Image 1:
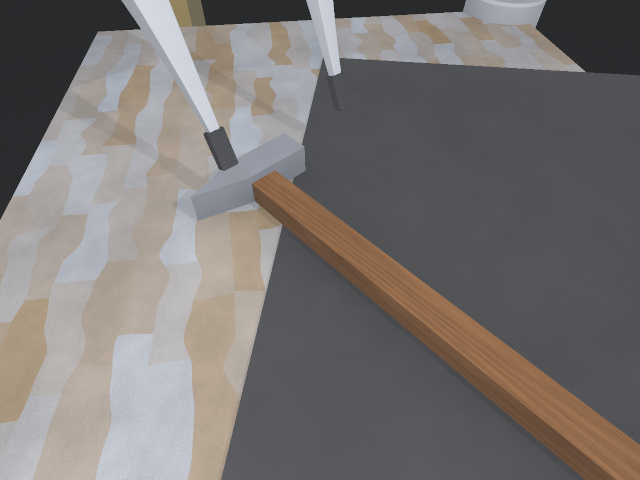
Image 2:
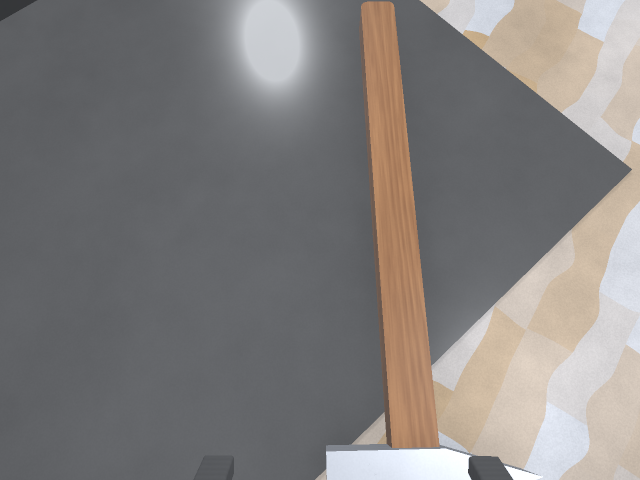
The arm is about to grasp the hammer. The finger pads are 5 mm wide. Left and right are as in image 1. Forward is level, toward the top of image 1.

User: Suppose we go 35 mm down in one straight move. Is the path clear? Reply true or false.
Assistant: false
